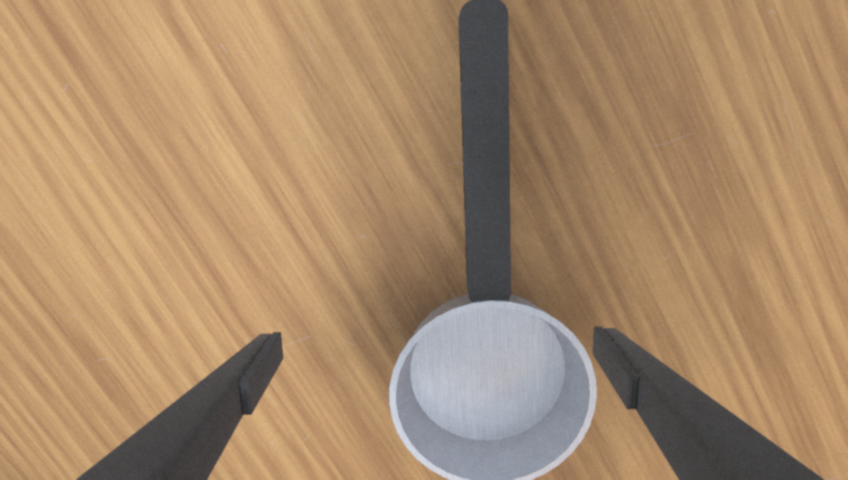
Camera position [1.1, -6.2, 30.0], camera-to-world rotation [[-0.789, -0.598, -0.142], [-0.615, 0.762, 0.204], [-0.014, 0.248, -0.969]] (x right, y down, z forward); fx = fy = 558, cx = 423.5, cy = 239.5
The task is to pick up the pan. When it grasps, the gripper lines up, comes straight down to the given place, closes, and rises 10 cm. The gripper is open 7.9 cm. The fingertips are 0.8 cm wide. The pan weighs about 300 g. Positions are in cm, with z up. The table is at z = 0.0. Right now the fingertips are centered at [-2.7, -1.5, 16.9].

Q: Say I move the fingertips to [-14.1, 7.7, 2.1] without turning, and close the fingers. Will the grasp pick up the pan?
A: No.

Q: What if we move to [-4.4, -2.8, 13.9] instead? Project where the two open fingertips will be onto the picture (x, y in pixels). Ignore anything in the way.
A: [376, 302] and [634, 298]

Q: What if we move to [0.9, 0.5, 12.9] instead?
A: [186, 275] and [431, 271]
